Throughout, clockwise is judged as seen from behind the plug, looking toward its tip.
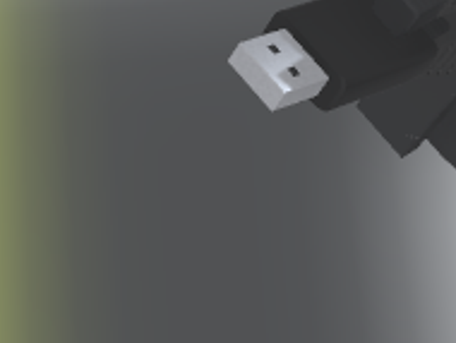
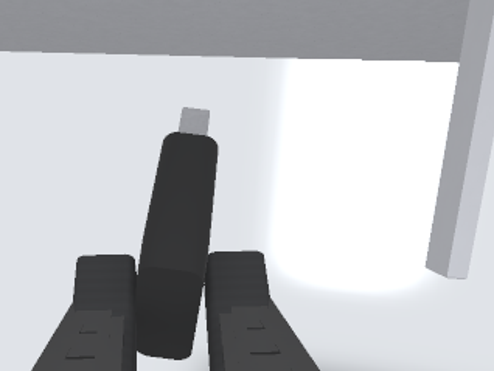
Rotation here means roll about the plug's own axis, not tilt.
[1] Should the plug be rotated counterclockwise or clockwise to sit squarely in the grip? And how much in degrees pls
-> 5 degrees counterclockwise
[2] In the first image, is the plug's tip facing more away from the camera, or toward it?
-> toward
